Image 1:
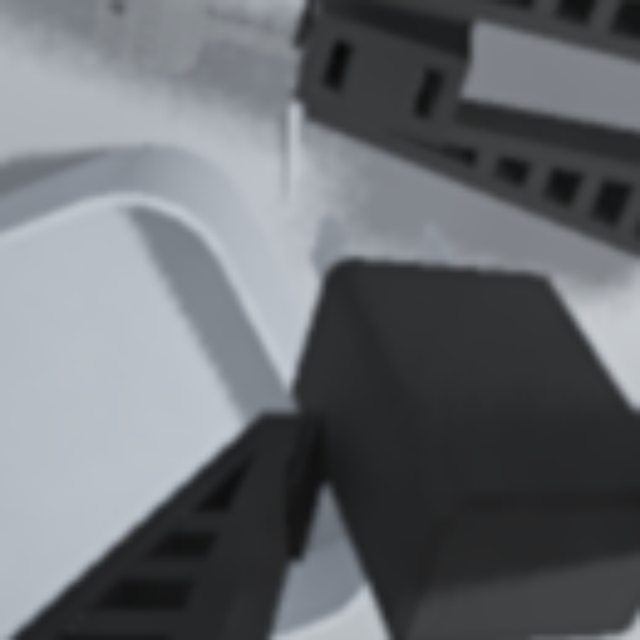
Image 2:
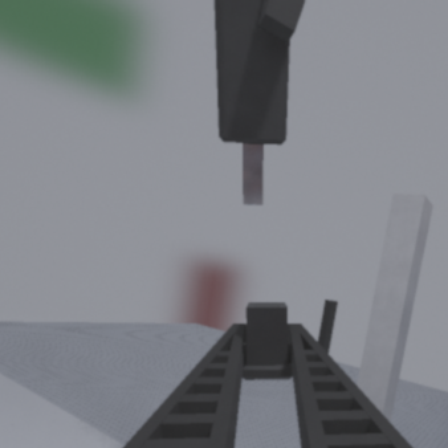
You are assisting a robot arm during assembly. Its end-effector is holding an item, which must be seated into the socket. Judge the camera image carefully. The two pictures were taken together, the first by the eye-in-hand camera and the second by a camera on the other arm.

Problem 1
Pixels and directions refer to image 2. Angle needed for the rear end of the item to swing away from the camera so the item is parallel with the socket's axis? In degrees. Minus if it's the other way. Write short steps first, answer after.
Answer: If it were straight, the item would be seen about 100° from end-on
It's seen about 80° from end-on
Its rear end leans 100 - 80 = 20° nearer to the camera, so its tip points further from the camera
Final answer: 20
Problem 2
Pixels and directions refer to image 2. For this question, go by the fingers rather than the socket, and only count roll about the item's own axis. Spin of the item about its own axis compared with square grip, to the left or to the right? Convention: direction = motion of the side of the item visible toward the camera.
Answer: Left
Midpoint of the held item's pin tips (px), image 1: (372, 240)
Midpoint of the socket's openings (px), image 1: (382, 81)
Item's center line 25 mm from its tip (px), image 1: (440, 370)
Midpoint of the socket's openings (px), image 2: (267, 304)
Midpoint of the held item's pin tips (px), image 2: (253, 201)
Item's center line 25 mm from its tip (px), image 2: (253, 117)
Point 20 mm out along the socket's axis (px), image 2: (266, 246)
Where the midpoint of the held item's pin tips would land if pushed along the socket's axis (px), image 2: (254, 304)
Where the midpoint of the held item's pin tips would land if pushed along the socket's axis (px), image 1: (383, 113)
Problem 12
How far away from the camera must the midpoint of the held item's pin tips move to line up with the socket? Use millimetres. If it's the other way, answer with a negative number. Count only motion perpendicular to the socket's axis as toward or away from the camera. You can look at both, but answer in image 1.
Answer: -4.6
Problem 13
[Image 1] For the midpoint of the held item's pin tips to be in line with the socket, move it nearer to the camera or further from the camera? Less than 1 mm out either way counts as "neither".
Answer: Nearer
